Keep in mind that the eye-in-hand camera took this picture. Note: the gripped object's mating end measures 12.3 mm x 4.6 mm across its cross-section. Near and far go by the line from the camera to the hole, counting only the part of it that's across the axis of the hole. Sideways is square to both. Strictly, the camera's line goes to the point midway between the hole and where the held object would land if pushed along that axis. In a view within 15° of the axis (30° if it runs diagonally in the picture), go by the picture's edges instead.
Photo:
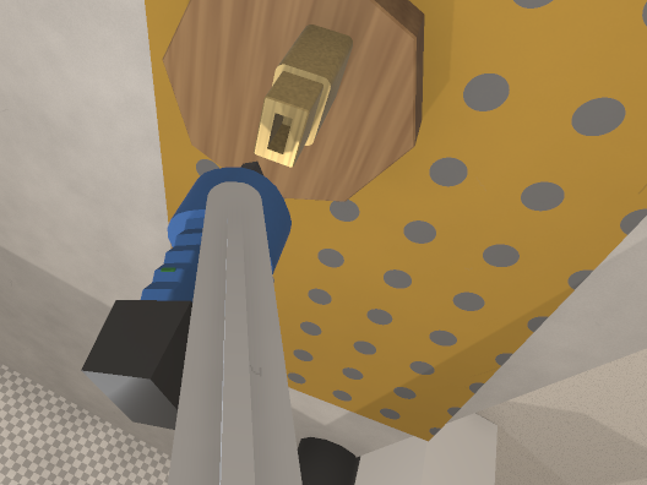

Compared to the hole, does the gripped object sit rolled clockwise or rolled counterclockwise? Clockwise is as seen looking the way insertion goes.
Counterclockwise
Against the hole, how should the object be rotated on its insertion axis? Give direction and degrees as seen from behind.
Clockwise 32°
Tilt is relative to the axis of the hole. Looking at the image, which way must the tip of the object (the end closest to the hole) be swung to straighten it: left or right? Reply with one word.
right
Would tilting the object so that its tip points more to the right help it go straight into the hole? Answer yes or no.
yes
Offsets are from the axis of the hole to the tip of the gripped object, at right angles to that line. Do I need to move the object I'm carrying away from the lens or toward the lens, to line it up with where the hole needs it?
I need to move it toward the lens.
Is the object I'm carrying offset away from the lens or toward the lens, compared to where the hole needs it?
It's offset away from the lens.
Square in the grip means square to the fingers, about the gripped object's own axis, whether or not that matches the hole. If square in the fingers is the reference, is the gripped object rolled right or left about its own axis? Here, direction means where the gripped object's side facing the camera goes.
Left
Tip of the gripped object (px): [258, 178]
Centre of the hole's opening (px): [279, 134]
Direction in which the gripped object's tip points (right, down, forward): [0.35, -0.70, 0.62]
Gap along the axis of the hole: 10 mm
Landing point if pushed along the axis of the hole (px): [269, 159]
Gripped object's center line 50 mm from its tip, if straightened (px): [182, 308]
